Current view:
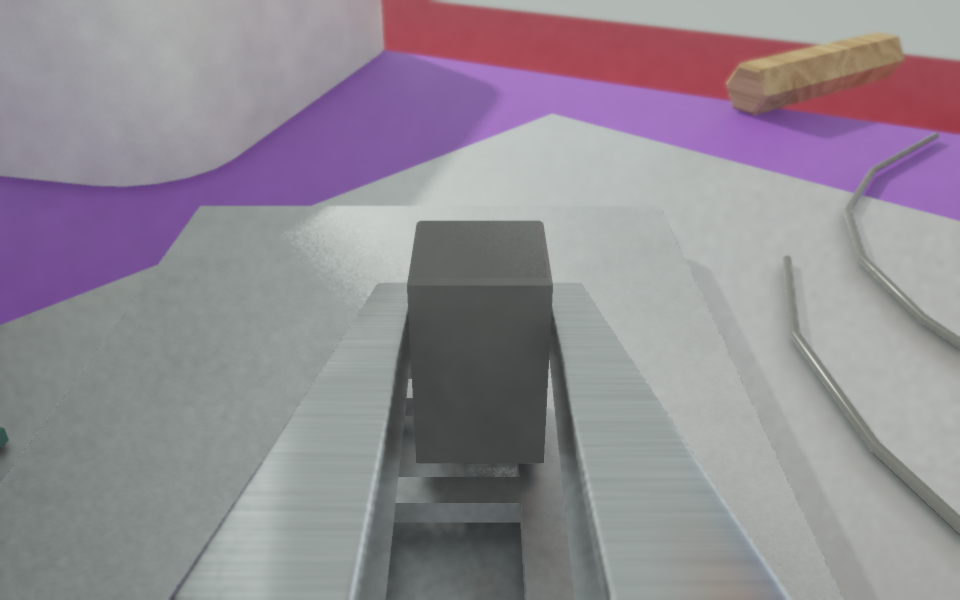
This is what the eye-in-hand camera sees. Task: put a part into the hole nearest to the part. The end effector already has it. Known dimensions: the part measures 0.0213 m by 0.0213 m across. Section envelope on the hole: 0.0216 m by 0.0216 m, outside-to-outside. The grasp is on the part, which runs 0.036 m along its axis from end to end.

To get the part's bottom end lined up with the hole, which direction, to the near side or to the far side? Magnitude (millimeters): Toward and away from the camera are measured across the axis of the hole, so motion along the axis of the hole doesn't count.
Near side, 0.5 mm
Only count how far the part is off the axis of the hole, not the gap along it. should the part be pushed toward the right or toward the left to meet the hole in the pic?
toward the left
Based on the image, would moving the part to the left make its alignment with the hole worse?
No
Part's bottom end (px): [479, 425]
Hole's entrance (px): [456, 435]
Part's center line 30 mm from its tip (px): [479, 279]
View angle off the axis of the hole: 50°
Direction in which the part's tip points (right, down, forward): [0.00, 0.86, 0.51]
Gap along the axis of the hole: 1.7 mm
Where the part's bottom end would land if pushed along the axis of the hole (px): [479, 432]
